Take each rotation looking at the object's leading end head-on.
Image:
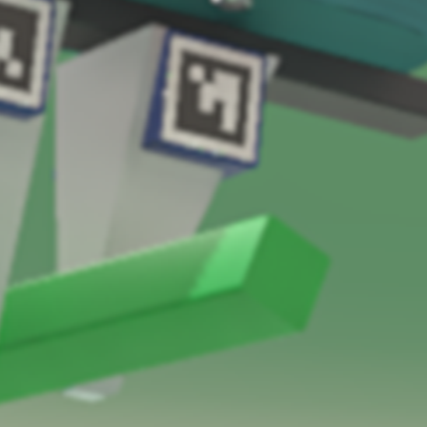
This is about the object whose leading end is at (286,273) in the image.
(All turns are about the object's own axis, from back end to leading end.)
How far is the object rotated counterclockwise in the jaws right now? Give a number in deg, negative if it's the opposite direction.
-19

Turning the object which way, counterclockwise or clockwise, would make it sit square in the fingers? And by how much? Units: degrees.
counterclockwise, 19°
